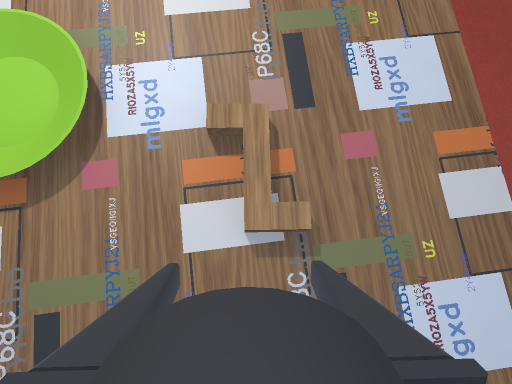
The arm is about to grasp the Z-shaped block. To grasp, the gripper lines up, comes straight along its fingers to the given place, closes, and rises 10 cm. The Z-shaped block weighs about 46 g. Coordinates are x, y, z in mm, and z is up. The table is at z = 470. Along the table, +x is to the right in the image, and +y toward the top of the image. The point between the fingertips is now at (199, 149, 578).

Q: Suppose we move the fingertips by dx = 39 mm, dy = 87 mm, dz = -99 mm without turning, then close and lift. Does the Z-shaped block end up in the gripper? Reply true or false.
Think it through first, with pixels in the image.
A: Open fingertips: (255, 164) and (328, 163)
Their height above the table: 9 mm
Way in: a finger hits the Z-shaped block at (251, 173).
Answer: false

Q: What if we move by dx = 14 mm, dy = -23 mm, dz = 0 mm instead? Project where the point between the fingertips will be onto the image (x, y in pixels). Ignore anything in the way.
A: (275, 323)

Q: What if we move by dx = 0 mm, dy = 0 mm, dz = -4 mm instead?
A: (245, 272)

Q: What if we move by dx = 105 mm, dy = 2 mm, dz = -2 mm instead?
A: (453, 267)

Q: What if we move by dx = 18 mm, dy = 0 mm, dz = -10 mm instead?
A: (280, 272)
